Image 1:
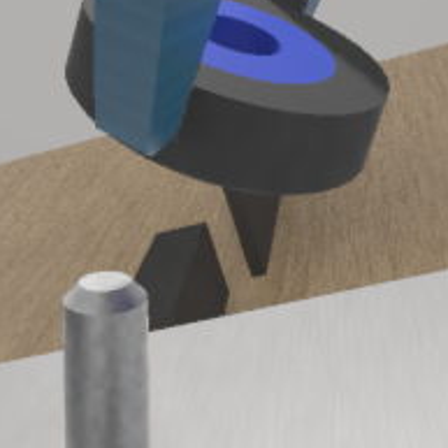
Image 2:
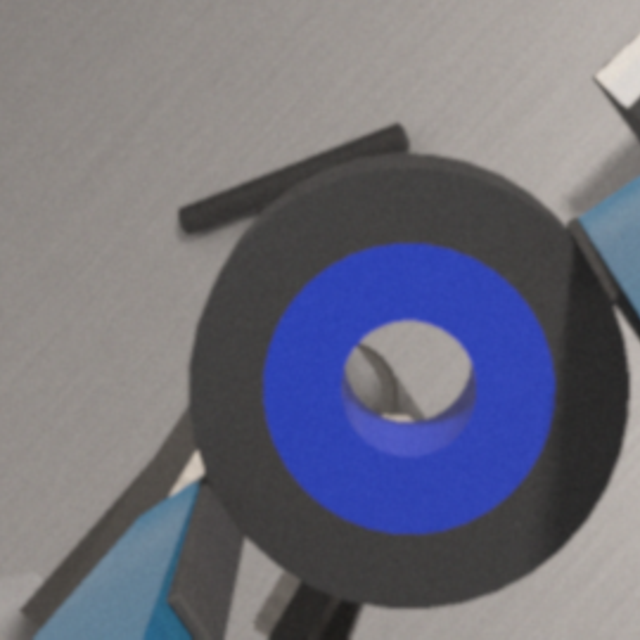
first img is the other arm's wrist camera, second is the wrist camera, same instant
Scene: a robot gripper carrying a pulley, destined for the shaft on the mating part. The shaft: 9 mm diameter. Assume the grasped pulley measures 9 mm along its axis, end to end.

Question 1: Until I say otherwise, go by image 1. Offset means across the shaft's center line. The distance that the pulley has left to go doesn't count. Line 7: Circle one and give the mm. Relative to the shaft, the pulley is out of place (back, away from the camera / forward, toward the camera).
Back, away from the camera, 3.3 mm

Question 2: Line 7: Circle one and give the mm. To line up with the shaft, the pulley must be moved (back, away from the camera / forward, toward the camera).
Forward, toward the camera, 3.3 mm

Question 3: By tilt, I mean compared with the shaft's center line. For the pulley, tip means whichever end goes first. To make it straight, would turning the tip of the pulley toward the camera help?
Yes

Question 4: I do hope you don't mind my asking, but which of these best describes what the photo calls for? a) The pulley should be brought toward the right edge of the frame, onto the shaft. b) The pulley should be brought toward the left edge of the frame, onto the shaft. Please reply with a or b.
b

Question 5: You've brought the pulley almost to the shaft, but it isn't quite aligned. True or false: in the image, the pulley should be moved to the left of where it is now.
True

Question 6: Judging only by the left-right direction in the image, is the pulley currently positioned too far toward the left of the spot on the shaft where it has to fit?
No

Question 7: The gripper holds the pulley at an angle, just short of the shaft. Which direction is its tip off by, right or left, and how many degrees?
Left, 16 degrees

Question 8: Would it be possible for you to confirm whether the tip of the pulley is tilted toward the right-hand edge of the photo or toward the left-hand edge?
It is tilted toward the left-hand edge.

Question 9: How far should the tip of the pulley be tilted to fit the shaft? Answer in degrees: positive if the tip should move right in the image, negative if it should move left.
+16°
